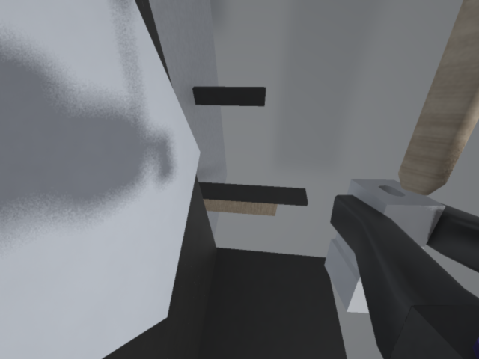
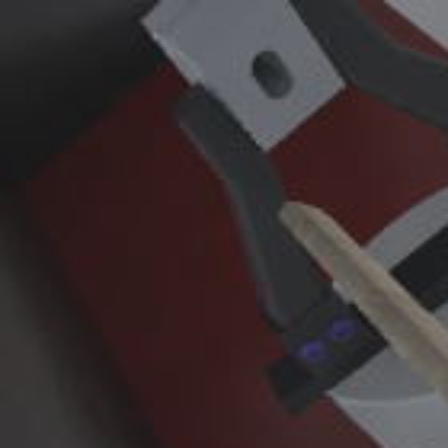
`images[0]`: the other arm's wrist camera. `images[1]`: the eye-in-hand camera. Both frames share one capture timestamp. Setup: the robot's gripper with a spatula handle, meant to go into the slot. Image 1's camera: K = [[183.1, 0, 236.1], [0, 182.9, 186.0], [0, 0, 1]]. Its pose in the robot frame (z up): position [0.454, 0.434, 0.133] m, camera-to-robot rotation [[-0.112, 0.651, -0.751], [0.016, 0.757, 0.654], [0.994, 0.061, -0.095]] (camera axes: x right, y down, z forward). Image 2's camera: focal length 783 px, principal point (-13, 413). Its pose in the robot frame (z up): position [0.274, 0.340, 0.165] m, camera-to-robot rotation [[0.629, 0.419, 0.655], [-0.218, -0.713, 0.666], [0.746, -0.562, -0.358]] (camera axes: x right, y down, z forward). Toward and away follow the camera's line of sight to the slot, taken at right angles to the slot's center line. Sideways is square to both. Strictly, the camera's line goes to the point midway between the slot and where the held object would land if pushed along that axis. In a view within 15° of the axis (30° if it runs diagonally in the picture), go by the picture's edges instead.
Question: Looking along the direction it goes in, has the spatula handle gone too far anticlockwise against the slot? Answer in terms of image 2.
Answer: Yes
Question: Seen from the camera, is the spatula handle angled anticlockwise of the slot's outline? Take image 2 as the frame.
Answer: Yes
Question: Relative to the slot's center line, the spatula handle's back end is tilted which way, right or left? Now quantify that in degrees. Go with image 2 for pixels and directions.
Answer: 0°
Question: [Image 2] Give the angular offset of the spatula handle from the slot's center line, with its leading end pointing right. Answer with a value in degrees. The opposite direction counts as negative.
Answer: 0
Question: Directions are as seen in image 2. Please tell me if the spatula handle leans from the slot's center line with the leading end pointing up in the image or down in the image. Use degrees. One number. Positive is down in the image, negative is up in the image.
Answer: 0
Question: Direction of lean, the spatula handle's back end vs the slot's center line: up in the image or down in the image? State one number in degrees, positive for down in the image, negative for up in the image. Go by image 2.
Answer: 0
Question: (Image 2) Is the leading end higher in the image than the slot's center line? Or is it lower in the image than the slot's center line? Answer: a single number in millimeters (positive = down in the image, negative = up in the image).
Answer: 25
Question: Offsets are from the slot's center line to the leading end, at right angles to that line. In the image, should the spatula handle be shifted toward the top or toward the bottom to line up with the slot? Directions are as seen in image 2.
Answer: Toward the top
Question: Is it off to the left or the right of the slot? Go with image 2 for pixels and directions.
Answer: right
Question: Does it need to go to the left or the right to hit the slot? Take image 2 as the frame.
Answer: left
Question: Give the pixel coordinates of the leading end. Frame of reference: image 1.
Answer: (414, 191)
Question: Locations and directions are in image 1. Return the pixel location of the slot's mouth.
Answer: (390, 190)
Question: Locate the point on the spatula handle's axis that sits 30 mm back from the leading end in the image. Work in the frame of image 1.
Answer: (467, 68)
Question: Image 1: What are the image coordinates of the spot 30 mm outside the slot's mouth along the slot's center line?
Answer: (419, 113)
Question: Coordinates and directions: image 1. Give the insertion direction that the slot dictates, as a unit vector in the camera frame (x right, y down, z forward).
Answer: [0.01, 0.92, 0.40]
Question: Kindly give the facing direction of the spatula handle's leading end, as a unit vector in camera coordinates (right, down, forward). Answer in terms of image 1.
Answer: [0.00, 0.92, 0.40]
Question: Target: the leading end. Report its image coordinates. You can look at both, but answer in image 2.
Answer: (296, 209)
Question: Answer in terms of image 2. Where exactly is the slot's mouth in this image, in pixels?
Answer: (272, 75)
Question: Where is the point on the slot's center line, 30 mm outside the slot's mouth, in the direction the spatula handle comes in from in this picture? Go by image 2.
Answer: (323, 112)
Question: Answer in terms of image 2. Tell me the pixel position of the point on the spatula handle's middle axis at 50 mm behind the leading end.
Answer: (398, 316)
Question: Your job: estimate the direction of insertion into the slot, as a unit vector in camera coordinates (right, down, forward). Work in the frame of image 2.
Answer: [-0.01, -0.57, 0.82]
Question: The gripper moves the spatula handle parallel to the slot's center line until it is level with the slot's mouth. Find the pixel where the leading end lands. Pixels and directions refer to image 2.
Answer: (281, 193)
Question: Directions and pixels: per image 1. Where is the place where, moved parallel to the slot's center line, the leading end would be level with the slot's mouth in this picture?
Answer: (401, 221)
